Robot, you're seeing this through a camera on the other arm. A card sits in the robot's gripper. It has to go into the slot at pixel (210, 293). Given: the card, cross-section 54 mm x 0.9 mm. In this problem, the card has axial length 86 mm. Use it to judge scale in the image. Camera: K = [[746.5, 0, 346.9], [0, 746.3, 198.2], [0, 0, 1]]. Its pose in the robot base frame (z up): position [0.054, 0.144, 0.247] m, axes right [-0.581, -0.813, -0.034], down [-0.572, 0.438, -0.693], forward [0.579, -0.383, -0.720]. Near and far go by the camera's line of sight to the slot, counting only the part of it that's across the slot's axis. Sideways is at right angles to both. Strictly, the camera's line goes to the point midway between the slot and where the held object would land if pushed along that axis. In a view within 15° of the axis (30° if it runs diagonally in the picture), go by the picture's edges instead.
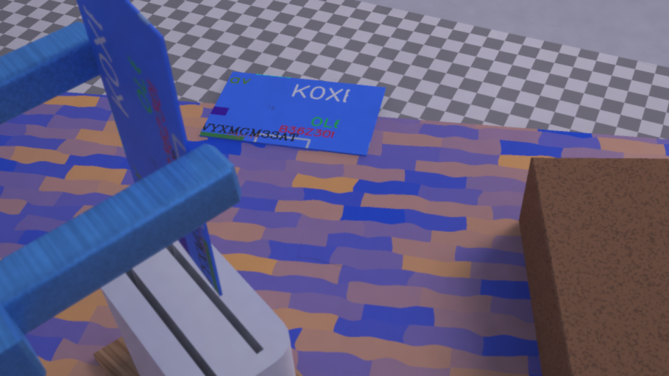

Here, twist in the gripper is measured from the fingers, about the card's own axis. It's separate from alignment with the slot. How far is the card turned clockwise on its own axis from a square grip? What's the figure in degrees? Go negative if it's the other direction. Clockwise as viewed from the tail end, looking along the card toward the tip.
3
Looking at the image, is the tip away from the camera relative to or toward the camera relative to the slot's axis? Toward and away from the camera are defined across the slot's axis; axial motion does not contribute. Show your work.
Tip at (175, 235), slot at (210, 293)
Gap along the axis ≈ 24.5 mm
Pushed straight in, it lands at (191, 285)
Its miss has a component of 13.2 px away from the camera
Scale that way ≈ 2.45 px/mm
Offset = 13.2 / 2.45 = 5.4 mm
Final answer: Away
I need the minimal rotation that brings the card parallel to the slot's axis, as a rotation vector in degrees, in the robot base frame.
[0, 2, 0]
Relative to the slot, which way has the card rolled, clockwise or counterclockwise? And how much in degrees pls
Clockwise, 3°
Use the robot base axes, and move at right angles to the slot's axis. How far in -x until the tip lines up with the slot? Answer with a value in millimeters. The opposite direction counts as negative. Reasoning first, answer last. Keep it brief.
Move right ≈ 5.1 mm, along [-0.26, -0.96, 0.00]
Move away from the camera ≈ -5.4 mm, along [0.96, -0.26, 0.00]
x: 5.1 × -0.26 + -5.4 × 0.96 = -6.5 mm
Final answer: 6.5
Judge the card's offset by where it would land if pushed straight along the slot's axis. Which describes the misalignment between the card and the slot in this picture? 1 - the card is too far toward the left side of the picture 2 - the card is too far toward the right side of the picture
1
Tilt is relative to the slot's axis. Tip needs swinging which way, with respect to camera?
Toward the camera.
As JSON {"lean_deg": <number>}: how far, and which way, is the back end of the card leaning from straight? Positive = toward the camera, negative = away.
{"lean_deg": 2}
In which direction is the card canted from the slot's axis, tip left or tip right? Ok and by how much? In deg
Left, 1°
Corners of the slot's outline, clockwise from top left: (163, 244), (170, 240), (264, 349), (256, 354)
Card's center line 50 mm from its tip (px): (139, 106)
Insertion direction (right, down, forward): [0.03, 0.69, 0.72]
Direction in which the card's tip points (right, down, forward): [0.01, 0.67, 0.74]
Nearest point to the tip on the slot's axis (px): (196, 243)
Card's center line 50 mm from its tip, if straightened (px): (135, 102)
